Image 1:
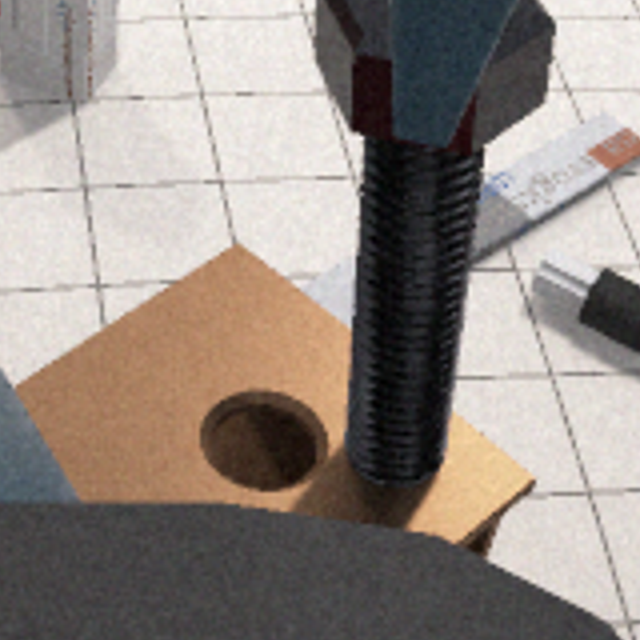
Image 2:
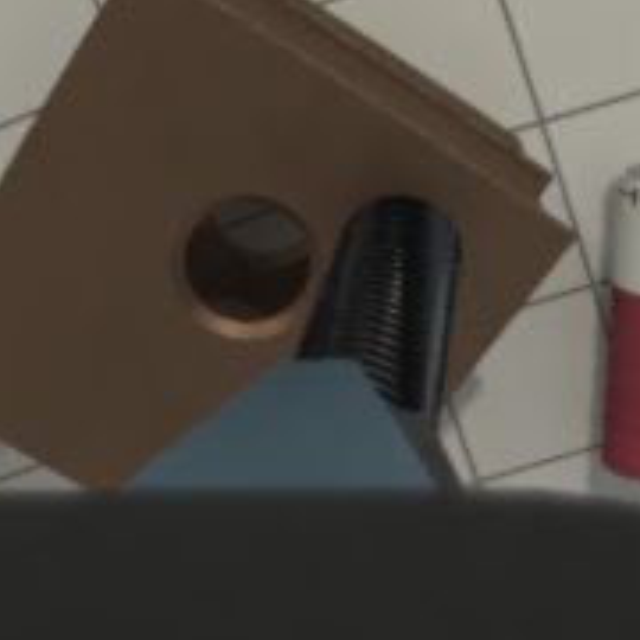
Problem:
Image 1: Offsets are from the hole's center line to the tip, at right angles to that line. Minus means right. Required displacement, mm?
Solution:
25 mm
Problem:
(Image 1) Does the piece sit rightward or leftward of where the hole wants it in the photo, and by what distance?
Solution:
Rightward, 25 mm
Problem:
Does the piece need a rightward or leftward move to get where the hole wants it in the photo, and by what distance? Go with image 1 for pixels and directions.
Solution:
Leftward, 25 mm
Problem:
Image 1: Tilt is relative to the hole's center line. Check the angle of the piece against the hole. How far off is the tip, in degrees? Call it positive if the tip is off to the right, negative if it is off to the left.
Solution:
+5°
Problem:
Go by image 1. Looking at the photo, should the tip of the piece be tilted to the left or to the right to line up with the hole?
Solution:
To the left.
